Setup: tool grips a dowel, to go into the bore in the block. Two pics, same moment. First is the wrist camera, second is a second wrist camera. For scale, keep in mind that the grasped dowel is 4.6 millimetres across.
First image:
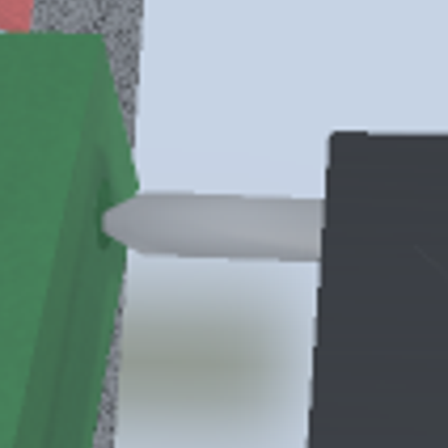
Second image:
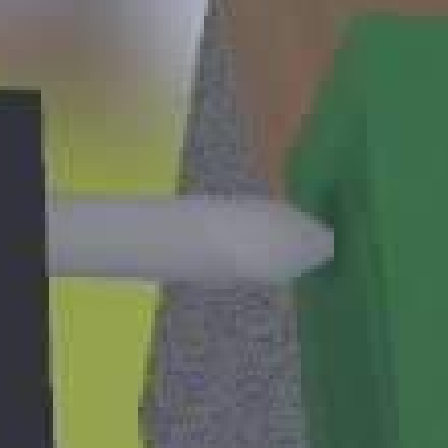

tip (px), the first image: (105, 221)
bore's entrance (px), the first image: (104, 214)
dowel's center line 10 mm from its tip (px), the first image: (245, 227)
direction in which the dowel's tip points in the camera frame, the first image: [-1.00, -0.04, -0.05]
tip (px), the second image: (330, 244)
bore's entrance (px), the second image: (332, 234)
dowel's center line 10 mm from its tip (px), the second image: (146, 236)
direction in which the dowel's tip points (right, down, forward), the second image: [1.00, 0.04, 0.05]
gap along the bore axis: 0.2 mm
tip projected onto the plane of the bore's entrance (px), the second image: (333, 244)
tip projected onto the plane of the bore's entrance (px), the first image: (103, 221)

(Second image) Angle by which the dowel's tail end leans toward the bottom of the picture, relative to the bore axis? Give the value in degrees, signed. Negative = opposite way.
-0.8

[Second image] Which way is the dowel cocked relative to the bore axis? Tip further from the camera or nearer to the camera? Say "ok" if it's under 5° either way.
ok

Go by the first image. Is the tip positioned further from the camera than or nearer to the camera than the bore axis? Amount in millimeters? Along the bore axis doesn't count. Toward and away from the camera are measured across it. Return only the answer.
nearer, 0.3 mm

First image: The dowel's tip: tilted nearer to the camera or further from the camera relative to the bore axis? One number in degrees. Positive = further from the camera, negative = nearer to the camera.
-1.4
